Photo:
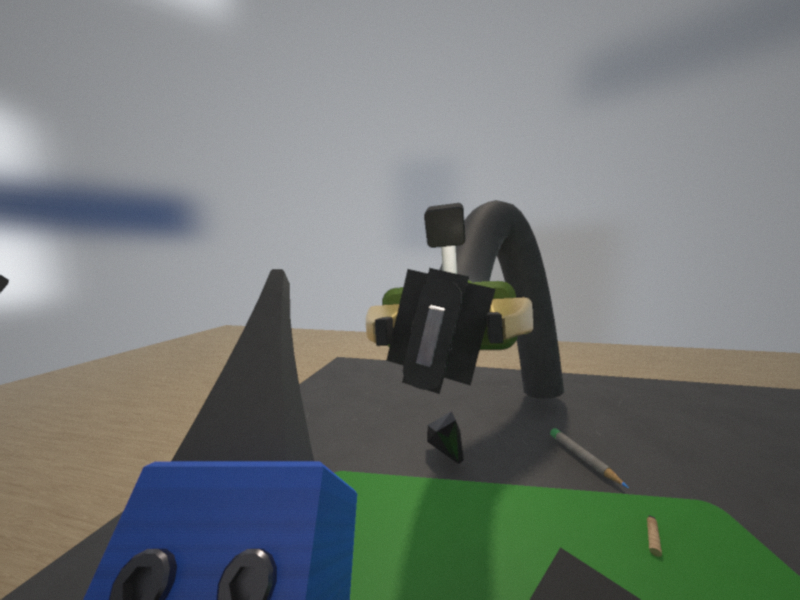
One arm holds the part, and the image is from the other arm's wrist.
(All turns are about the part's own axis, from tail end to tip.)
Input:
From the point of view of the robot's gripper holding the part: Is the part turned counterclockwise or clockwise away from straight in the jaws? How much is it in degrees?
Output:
counterclockwise, 17 degrees
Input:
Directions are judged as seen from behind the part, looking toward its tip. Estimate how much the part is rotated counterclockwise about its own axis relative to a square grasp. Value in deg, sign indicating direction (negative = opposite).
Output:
17
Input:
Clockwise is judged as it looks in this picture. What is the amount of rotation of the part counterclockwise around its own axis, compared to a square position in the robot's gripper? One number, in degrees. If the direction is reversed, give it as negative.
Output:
-17
